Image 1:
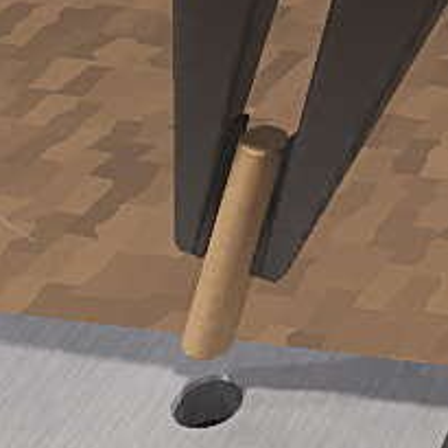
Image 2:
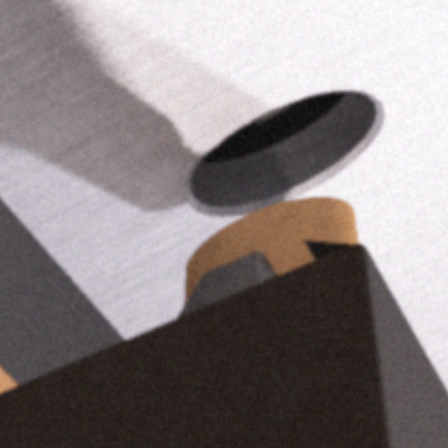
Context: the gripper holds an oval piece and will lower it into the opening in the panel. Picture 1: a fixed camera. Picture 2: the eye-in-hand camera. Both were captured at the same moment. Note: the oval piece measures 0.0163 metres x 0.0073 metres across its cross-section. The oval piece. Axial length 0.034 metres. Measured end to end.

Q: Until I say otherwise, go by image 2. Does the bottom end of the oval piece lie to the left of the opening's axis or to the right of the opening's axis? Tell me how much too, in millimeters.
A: 3.8 mm left
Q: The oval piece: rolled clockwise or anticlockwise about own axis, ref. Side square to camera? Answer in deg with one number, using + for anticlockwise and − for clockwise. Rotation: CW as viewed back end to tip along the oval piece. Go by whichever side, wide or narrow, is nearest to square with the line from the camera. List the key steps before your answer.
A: Across its tip, its midline runs from [189, 276] to [351, 206]
Square to the camera, that would run from [178, 244] to [360, 238]
So it's rolled about 25° anticlockwise
=> 25
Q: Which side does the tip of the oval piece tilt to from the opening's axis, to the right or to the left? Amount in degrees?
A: 9° right
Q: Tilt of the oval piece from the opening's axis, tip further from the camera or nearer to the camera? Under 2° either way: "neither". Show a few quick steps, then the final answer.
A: Tip at [269, 241]
10 mm back along its center line: [271, 308]
If it were straight, that would be at [295, 321]
The difference has a component of 16.7 px nearer to the camera
At about 8.25 px/mm, that's 16.7 / 8.25 = 2.0 mm
Its back end leans asin(2.0 / 10) = 12° that way, so its tip points further from the camera
=> further
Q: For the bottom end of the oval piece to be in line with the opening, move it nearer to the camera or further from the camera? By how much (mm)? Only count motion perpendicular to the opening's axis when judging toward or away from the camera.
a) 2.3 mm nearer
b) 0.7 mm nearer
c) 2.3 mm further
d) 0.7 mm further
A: a
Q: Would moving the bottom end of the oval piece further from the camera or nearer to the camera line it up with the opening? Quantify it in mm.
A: 2.3 mm nearer
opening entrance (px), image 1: [209, 401]
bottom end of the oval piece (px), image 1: [207, 343]
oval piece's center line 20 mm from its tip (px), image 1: [241, 224]
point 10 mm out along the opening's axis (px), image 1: [209, 341]
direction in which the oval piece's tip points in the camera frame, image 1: [-0.29, 0.92, 0.27]
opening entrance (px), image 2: [284, 154]
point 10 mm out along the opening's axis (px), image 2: [310, 227]
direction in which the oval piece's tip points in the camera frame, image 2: [0.00, -0.56, 0.83]
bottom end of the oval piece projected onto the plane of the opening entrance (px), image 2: [251, 186]
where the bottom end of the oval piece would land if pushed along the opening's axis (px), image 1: [206, 388]
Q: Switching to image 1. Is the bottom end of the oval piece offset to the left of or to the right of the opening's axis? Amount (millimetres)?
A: 0.4 mm left
